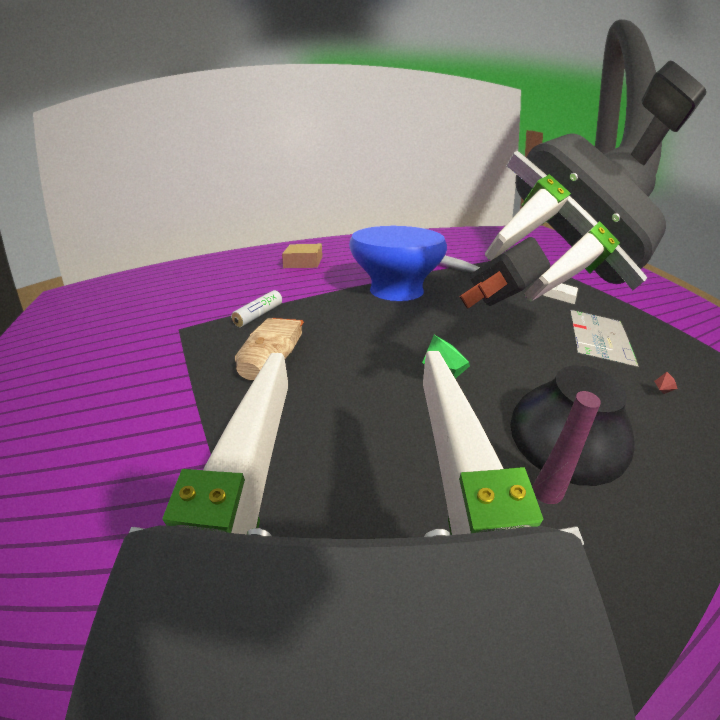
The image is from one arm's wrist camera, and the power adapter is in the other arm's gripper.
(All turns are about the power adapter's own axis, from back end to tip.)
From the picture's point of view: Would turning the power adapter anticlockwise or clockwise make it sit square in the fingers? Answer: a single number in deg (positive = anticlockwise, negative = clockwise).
+16

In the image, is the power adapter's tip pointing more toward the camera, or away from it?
toward
